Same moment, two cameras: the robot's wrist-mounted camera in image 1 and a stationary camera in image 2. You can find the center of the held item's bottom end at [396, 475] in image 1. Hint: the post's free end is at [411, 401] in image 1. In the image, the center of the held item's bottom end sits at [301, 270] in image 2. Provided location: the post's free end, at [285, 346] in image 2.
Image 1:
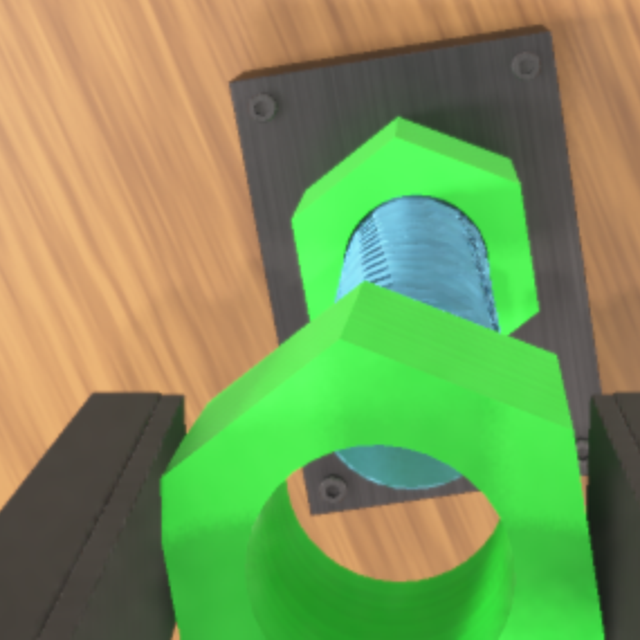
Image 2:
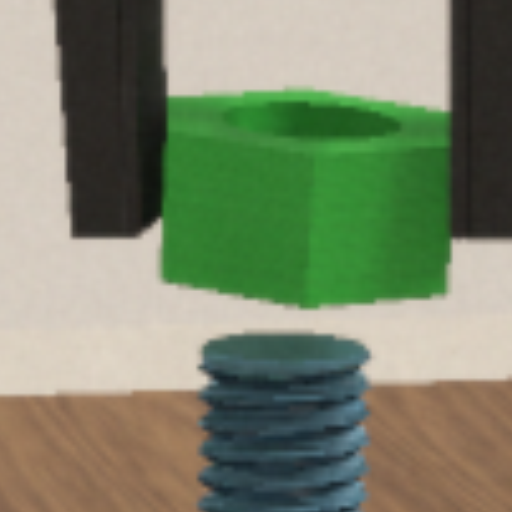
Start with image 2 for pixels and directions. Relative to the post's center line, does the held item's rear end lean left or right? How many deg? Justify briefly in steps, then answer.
Leading end at [301, 270]
20 mm back along its center line: [310, 123]
If it were straight, that would be at [304, 121]
The difference has a component of 6.3 px right
At about 7.46 px/mm, that's 6.3 / 7.46 = 0.8 mm
Its rear end leans asin(0.8 / 20) = 2° that way, so its leading end points left
=> right, 2 degrees
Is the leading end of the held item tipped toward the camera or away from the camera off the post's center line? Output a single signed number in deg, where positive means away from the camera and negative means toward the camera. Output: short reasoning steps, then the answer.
If it were straight, the held item would be seen about 81° from end-on
It's seen about 77° from end-on
Its rear end leans 81 - 77 = 4° toward the camera, so its leading end points away from the camera
=> +4
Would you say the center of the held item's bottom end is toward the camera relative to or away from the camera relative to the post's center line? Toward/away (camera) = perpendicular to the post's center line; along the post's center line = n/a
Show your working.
Image 2: leading end at [301, 270], post at [285, 346]
Image 1: leading end at [396, 475], post at [411, 401]
Let g be the gap along the axis, d the offset away from image 2's camera, and s the offset to the right in image 2
s ≈ 2.1 mm
In image 2 it looks 10.3 mm out along the axis: 0.98 g + 0.18 d = 10.3
In image 1 it looks 7.8 mm out along the axis: 0.42 g + 0.9 d + 0.15 s = 7.8
Solving: g = 9.8 mm, d = 3.7 mm
=> away
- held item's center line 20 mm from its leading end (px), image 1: [379, 573]
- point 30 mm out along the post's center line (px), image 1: [407, 546]
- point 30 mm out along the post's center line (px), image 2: [289, 123]
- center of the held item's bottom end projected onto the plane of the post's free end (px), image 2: [300, 341]
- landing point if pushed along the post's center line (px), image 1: [399, 433]
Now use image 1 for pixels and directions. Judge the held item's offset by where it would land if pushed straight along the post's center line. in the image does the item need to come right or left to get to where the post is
right
